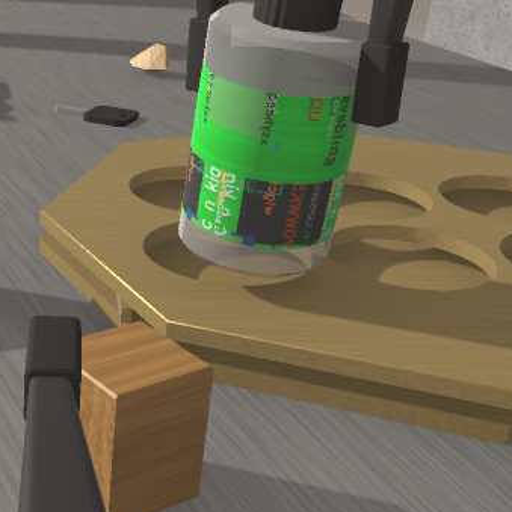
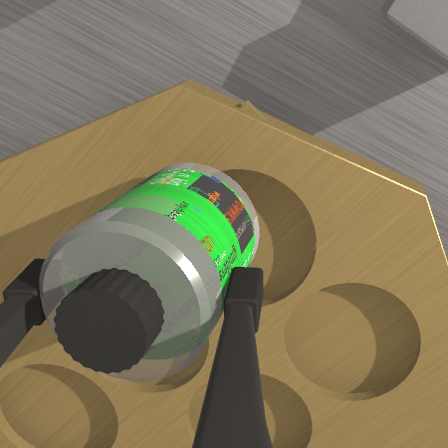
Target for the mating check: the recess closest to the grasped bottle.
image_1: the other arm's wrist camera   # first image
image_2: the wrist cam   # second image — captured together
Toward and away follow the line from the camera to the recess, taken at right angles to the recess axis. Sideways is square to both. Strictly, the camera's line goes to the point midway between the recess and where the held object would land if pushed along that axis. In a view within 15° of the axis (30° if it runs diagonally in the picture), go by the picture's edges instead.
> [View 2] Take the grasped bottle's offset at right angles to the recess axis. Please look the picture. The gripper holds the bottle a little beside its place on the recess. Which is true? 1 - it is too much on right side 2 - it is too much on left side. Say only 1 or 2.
2
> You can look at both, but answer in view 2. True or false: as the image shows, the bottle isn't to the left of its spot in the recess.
False
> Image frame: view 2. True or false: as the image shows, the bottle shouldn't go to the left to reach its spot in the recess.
True
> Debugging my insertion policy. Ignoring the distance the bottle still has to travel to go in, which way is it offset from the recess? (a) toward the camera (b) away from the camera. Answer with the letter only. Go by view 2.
a
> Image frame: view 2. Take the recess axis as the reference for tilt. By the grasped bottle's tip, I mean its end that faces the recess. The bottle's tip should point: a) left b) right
a
